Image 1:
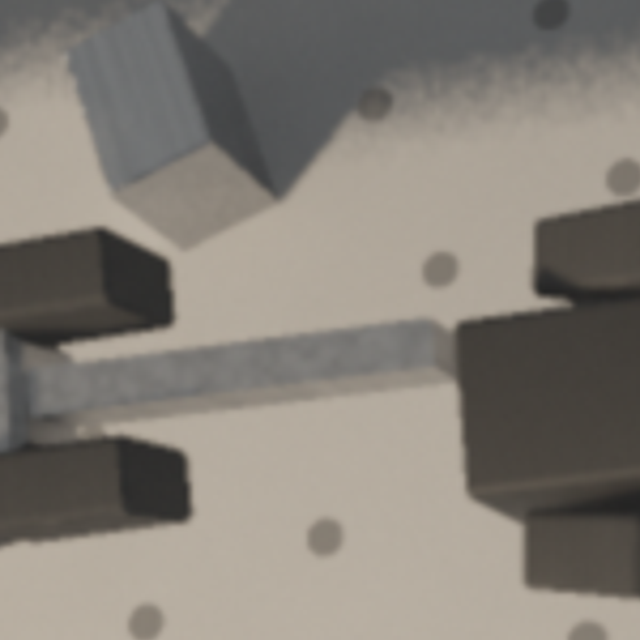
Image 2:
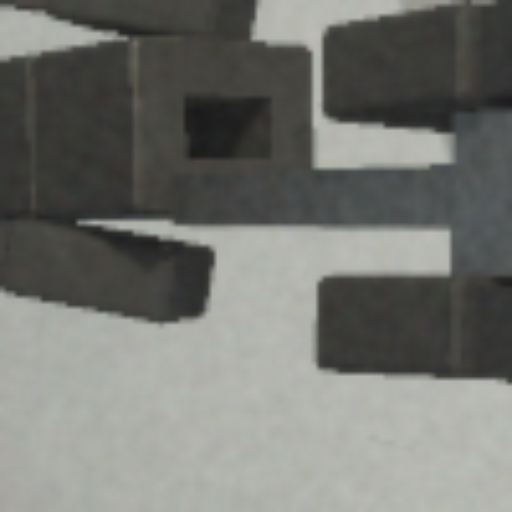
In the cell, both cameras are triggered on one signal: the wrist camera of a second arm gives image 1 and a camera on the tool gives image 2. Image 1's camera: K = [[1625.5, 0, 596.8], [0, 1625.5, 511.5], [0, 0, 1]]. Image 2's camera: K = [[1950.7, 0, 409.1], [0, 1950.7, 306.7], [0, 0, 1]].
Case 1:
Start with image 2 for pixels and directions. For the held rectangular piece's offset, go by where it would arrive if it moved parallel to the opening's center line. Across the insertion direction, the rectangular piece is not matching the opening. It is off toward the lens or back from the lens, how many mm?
Toward the lens, 4 mm.
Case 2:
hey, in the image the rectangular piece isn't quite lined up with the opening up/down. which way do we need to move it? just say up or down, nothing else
up
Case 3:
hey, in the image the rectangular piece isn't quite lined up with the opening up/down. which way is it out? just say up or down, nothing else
down
